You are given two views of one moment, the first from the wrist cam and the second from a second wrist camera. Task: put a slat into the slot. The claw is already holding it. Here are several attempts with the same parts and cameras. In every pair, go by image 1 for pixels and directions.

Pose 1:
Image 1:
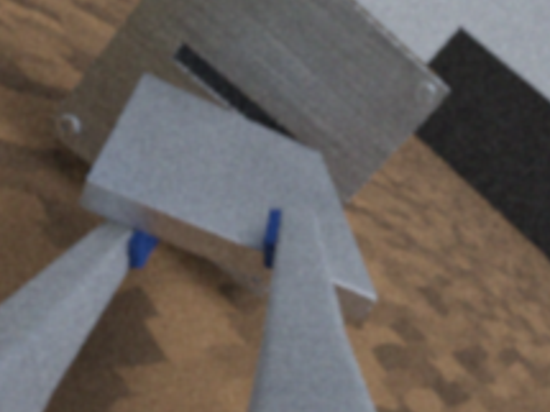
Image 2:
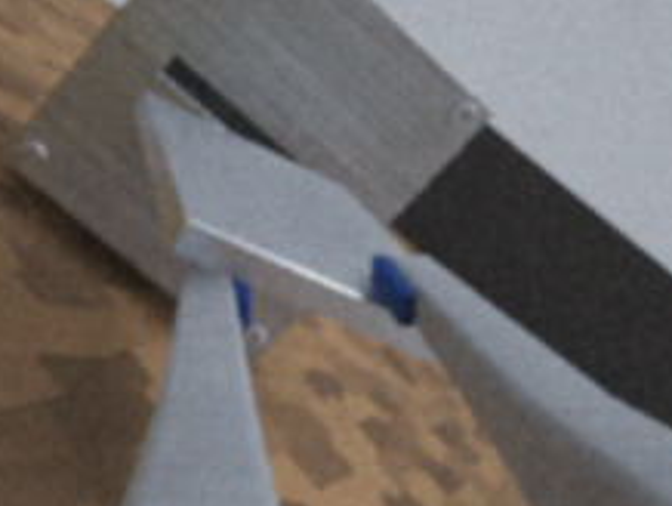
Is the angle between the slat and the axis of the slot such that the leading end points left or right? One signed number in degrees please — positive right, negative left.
-6
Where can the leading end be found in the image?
(231,122)
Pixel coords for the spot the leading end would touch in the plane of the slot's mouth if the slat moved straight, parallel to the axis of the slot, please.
(238,111)

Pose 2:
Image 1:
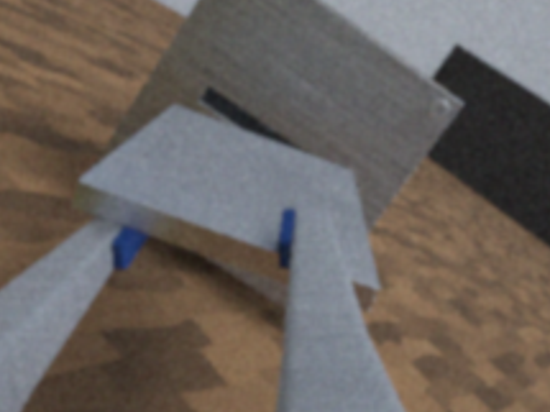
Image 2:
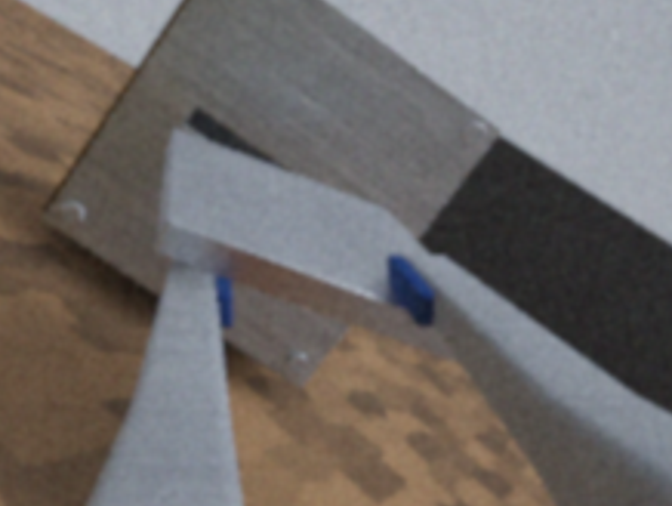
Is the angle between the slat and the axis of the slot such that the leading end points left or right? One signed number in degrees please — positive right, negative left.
0
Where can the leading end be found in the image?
(261,146)
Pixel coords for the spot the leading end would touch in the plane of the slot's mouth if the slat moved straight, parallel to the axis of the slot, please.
(266,131)

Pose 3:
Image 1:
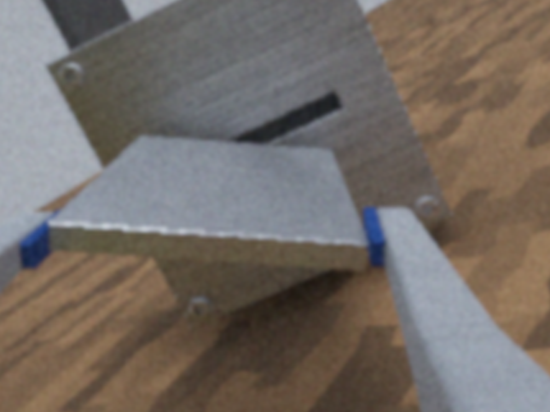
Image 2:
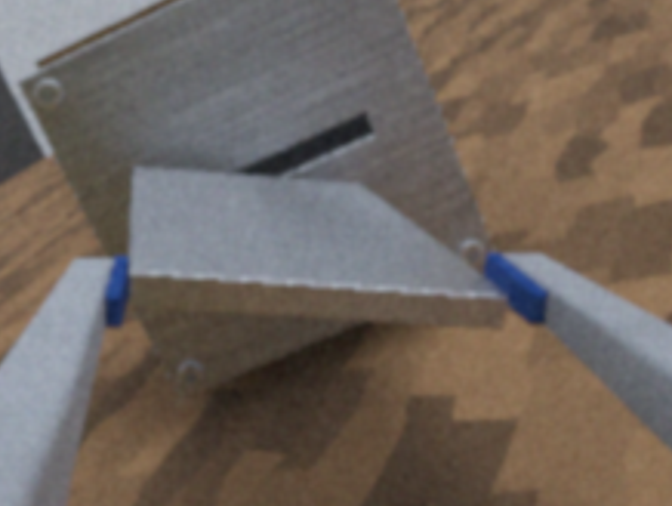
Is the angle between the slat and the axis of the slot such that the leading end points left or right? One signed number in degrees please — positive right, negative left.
-3
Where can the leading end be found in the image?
(236,151)
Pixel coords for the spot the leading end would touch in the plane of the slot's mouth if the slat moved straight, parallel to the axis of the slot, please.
(237,147)
